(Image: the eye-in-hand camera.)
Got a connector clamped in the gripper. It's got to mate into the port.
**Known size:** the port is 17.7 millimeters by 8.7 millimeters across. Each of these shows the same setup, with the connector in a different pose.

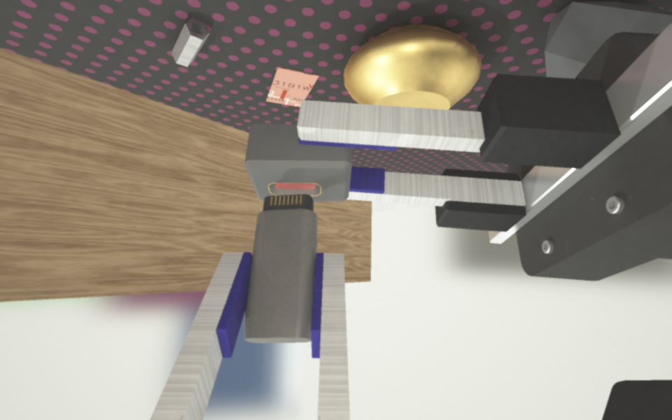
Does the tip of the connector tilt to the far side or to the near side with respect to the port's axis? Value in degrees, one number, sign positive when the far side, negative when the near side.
2

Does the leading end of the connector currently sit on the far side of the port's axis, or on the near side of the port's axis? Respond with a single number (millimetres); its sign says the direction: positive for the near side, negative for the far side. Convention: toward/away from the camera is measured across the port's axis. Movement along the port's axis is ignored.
-3

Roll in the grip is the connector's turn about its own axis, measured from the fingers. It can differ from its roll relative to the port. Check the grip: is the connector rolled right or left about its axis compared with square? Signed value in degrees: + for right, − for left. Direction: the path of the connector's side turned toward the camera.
-7

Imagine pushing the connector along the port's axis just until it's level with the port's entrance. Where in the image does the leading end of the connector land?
(289, 192)

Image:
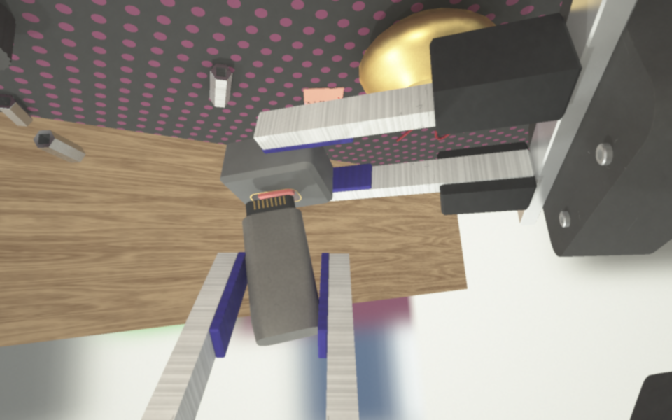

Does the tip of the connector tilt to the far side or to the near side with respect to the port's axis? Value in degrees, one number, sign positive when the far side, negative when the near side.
6

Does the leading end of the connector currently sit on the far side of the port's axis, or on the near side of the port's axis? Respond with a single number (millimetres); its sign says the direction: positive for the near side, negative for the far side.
2

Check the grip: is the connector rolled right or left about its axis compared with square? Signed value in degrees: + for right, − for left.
0

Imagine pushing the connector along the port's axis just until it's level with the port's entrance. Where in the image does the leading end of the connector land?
(271, 195)

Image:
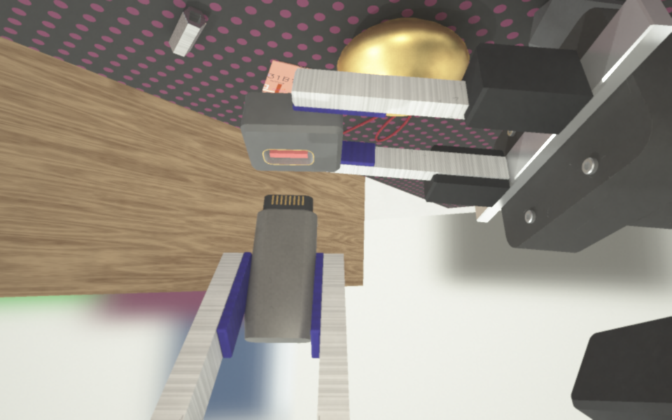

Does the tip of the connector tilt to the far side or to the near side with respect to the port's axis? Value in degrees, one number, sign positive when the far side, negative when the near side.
1

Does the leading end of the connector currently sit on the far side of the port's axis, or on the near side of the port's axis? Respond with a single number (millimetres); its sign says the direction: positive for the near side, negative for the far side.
-4

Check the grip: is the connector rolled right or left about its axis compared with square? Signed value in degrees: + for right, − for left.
2

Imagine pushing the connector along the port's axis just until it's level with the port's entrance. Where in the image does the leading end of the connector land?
(291, 163)

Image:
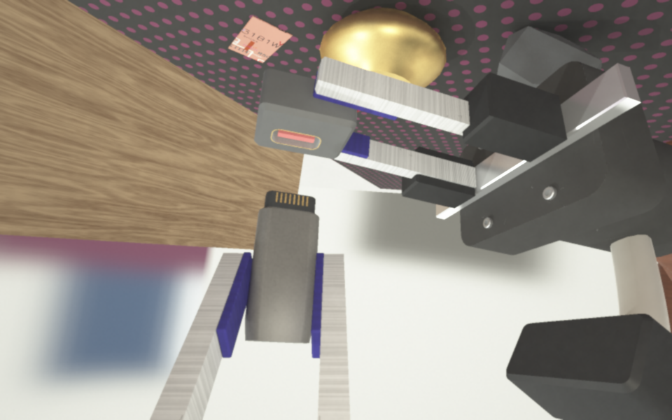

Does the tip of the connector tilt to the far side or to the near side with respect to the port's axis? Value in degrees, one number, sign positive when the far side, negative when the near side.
0

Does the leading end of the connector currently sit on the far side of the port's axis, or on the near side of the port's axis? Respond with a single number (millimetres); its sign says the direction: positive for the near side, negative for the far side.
0

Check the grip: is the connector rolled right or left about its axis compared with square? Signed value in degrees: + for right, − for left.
16

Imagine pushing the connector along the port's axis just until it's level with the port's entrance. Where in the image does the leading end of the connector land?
(296, 139)
